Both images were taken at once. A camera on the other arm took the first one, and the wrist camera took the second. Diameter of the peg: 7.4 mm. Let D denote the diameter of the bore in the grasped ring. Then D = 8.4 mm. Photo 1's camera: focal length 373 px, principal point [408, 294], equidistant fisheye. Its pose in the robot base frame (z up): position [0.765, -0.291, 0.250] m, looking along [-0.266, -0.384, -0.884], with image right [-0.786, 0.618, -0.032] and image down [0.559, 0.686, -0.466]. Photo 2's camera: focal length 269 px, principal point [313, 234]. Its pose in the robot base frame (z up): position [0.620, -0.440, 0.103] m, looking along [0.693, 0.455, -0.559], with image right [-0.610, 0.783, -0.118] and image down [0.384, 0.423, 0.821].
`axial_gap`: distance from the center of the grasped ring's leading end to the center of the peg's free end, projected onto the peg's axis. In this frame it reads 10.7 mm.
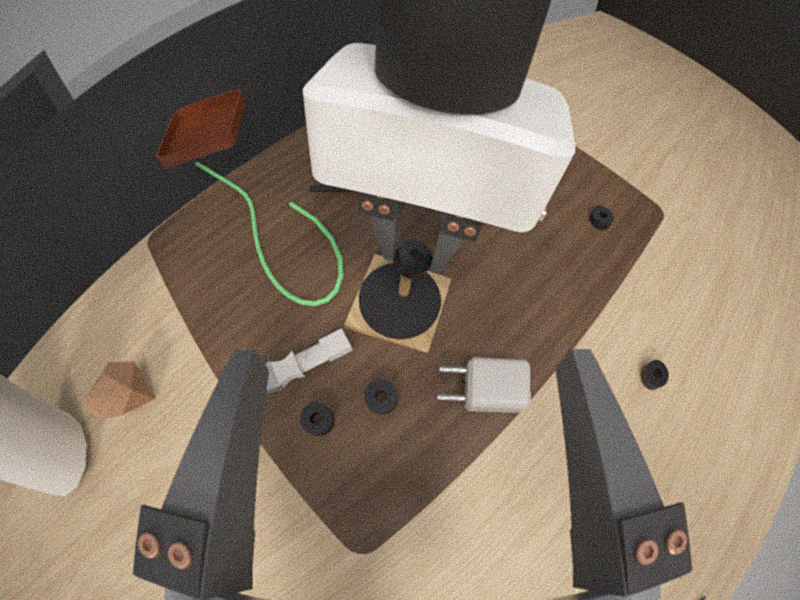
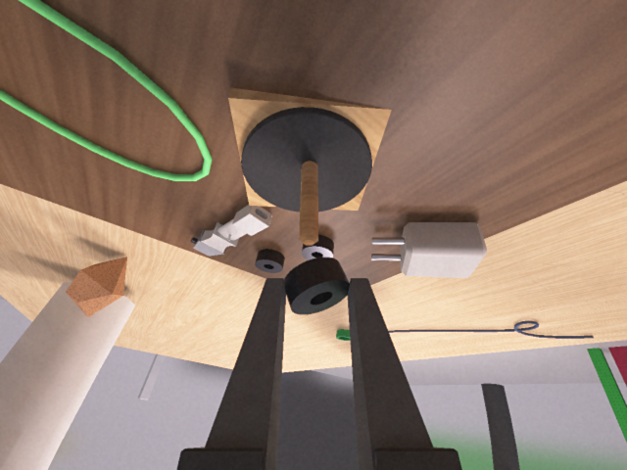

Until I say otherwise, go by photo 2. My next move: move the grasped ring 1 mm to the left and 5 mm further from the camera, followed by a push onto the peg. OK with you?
No. That move goes the wrong way. Swing the grasped ring's rear end 20 degrees to the left and 6 degrees further from the camera, pivoting on its leading end. Shift the grasped ring 1 mm to the left and 5 mm nearer to the camera. Then push it straight on.
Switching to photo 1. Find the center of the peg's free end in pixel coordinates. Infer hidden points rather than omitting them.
[408, 264]
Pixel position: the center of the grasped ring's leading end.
[409, 263]
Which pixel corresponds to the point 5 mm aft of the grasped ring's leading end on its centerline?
[413, 259]
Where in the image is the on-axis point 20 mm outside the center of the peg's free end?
[410, 247]
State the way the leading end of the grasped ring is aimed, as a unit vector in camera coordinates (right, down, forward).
[-0.42, 0.39, 0.82]
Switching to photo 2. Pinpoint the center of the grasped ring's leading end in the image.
[312, 275]
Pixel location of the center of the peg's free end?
[308, 242]
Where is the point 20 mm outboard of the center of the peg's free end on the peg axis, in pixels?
[307, 294]
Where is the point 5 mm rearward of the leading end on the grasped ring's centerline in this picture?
[316, 286]
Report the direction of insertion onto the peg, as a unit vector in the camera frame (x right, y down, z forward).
[0.00, -0.83, 0.56]
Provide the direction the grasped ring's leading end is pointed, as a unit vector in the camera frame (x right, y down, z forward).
[-0.33, -0.73, 0.59]
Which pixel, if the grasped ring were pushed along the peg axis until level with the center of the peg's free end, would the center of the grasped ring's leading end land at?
[312, 250]
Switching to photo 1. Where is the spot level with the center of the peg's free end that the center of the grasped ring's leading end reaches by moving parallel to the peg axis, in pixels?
[408, 271]
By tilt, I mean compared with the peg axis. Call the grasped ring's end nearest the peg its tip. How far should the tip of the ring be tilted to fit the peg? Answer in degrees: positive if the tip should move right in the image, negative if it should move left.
+20°
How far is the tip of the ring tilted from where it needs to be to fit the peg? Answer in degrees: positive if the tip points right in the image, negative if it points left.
-20°
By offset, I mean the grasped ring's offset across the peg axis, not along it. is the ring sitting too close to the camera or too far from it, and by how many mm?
too close to the camera, 6 mm
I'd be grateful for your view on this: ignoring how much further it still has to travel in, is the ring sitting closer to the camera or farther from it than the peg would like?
closer
